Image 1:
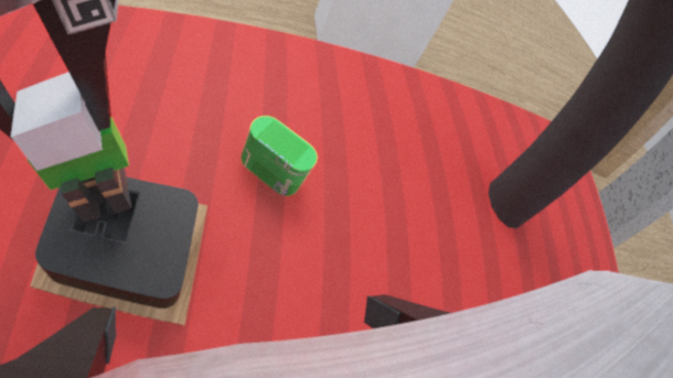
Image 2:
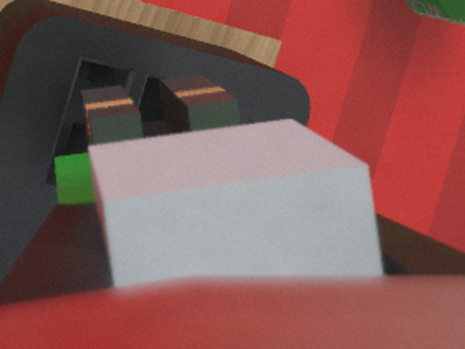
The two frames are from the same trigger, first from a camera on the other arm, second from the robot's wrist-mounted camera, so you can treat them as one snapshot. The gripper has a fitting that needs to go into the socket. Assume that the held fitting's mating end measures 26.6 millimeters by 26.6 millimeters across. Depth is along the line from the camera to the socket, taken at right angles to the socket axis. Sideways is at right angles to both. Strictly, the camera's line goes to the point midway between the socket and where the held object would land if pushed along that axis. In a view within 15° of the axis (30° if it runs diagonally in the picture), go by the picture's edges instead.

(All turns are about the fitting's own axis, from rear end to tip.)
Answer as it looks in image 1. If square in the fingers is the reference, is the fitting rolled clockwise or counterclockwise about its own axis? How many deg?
Counterclockwise, 8°
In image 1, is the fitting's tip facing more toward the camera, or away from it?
Away
